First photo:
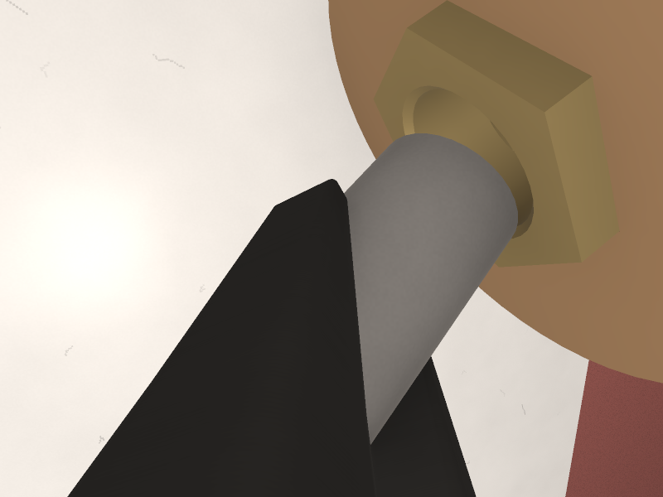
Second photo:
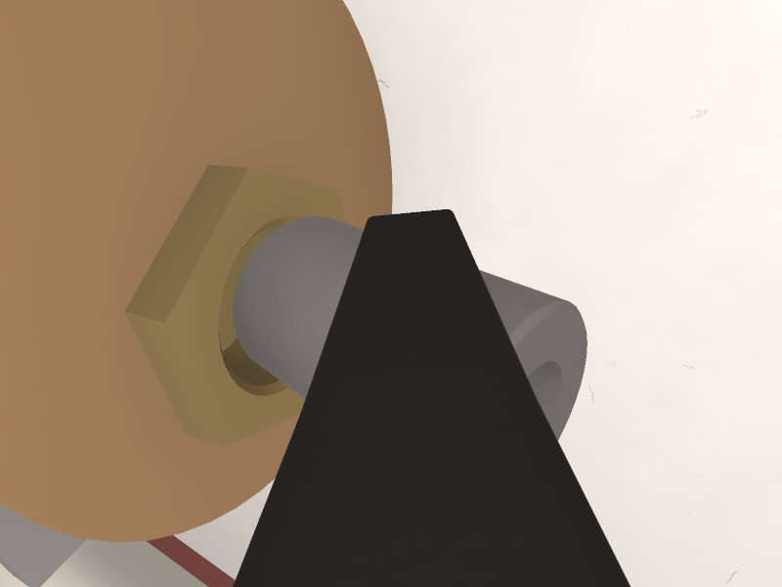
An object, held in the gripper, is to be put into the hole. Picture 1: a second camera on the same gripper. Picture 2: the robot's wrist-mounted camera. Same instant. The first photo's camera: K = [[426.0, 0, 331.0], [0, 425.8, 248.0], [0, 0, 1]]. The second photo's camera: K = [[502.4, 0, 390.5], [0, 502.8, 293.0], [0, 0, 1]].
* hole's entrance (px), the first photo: [460, 167]
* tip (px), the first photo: [443, 197]
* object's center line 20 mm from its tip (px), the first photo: [399, 251]
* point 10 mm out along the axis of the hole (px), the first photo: [429, 190]
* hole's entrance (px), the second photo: [286, 306]
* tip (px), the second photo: [307, 295]
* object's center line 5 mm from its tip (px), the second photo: [320, 303]
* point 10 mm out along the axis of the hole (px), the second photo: [320, 314]
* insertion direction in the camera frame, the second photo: [-0.89, -0.18, 0.42]
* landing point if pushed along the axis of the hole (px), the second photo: [283, 290]
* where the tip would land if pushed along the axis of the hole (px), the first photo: [464, 181]
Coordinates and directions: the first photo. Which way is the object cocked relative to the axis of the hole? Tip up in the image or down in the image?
up
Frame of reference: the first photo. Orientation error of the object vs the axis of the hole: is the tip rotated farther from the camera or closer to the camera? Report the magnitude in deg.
15° farther
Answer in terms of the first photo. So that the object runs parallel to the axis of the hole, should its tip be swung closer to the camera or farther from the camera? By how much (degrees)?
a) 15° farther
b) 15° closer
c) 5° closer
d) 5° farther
b
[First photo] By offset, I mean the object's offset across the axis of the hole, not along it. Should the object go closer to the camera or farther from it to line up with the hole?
Closer
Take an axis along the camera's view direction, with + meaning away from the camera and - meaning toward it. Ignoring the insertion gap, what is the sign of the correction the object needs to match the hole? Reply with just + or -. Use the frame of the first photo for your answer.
-
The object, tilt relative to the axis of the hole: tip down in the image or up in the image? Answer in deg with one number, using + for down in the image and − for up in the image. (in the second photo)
-11
